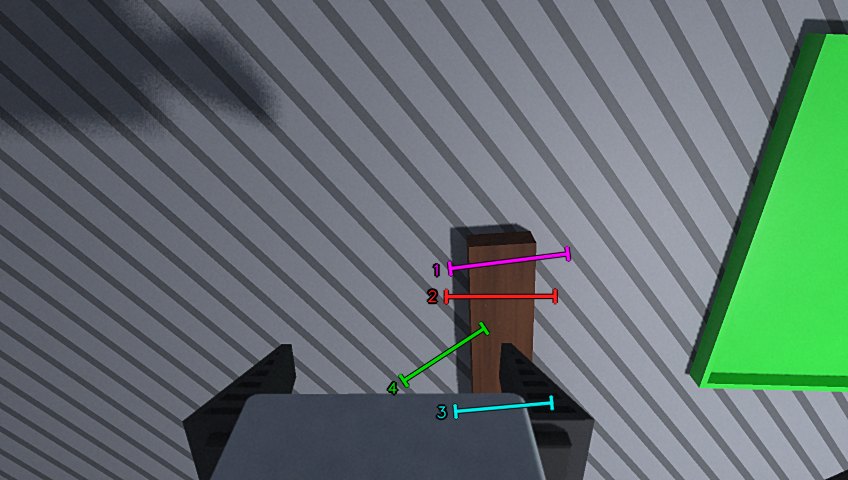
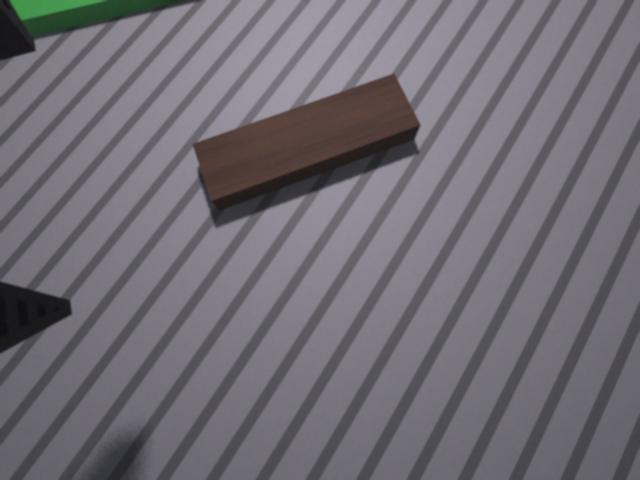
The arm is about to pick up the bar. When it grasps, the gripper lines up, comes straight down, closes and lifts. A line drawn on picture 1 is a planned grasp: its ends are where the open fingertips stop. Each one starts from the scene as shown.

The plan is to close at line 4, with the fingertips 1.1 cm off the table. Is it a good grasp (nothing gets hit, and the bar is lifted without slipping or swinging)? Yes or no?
No

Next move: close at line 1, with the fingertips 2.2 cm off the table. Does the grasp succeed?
No
